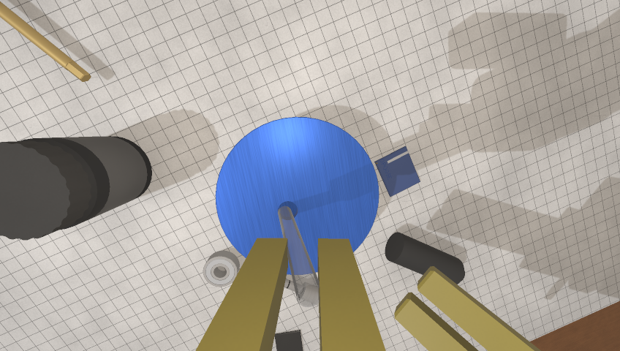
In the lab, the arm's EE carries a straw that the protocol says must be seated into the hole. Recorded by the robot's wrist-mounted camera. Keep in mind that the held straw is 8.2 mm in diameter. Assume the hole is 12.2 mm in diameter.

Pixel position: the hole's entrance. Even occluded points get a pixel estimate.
(287, 210)

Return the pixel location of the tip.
(284, 212)

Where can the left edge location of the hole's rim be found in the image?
(277, 210)

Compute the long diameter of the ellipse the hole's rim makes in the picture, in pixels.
20 px

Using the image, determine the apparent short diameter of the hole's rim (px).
19 px

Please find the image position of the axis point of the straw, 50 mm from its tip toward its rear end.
(297, 253)

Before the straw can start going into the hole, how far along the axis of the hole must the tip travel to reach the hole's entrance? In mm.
2.7 mm

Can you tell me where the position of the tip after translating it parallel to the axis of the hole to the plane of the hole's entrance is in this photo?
(284, 211)

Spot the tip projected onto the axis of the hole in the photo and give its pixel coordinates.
(287, 212)

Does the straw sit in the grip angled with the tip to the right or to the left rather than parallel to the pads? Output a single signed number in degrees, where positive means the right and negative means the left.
-12.6

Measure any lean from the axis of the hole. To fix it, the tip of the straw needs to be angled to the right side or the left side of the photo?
It needs to be angled to the right side.

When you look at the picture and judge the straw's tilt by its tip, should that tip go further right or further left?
The tip should go further right.
